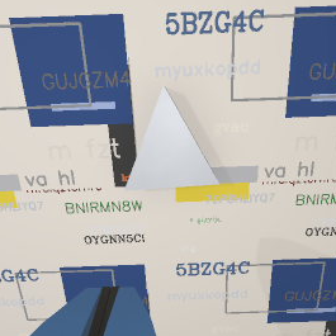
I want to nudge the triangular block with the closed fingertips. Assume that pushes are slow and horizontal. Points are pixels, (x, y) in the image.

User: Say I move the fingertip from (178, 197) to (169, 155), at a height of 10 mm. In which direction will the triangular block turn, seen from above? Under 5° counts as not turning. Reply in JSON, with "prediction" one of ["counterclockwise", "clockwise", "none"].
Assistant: {"prediction": "none"}
